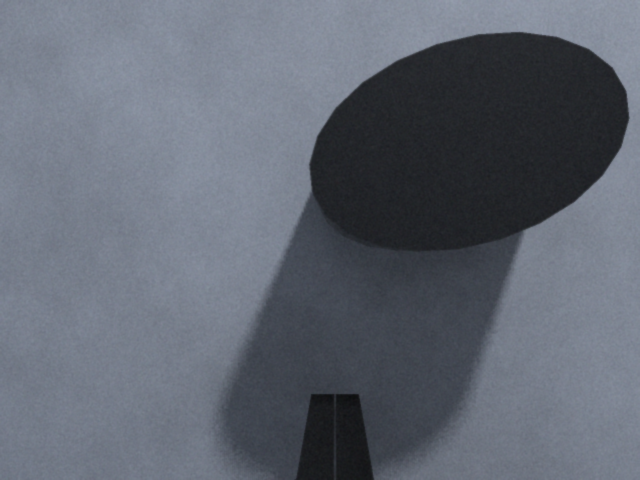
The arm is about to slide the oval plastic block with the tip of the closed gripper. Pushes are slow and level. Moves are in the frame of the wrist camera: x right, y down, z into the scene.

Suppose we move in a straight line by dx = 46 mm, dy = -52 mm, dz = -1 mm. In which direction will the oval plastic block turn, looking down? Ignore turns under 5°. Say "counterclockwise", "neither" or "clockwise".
counterclockwise
